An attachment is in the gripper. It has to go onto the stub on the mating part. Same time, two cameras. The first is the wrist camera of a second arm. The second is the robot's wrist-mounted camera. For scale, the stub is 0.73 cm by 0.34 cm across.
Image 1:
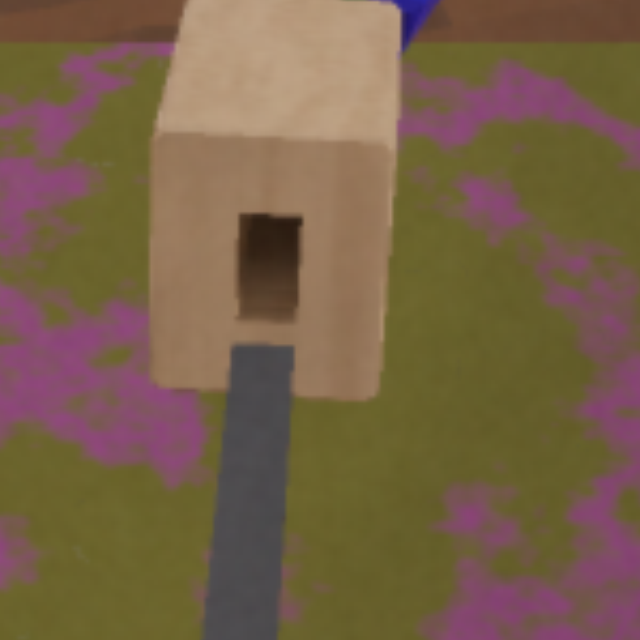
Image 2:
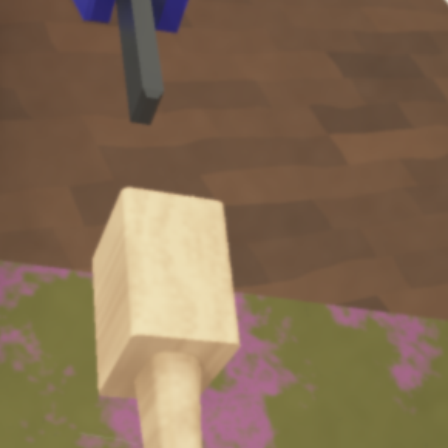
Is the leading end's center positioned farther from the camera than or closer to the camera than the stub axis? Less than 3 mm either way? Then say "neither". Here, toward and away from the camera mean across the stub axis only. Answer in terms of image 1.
farther

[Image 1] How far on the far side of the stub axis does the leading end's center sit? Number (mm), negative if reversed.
4.0

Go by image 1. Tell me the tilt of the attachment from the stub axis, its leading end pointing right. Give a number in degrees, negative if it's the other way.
-1

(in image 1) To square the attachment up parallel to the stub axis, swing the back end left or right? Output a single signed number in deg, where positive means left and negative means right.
1

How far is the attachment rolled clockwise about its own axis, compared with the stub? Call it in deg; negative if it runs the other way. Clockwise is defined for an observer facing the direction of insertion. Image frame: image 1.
0

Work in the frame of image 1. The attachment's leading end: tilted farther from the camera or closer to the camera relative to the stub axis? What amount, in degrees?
3 deg closer
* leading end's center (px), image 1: [268, 269]
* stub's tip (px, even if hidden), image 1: [261, 391]
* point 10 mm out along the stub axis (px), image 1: [268, 299]
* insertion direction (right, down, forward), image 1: [-0.09, 0.54, -0.84]
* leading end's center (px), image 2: [155, 232]
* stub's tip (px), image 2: [147, 111]
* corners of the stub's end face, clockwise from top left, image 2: [147, 96], [157, 98], [147, 124], [137, 123]
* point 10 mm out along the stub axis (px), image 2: [153, 160]
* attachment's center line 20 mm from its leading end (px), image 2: [164, 349]
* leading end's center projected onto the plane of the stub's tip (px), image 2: [142, 129]
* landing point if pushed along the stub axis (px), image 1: [253, 449]

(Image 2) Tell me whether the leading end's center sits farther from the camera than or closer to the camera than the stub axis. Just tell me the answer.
farther

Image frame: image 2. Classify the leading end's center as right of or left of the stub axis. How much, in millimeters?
1.2 mm left

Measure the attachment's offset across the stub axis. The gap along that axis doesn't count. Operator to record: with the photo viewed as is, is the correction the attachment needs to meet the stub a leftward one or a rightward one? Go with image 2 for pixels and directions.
Rightward
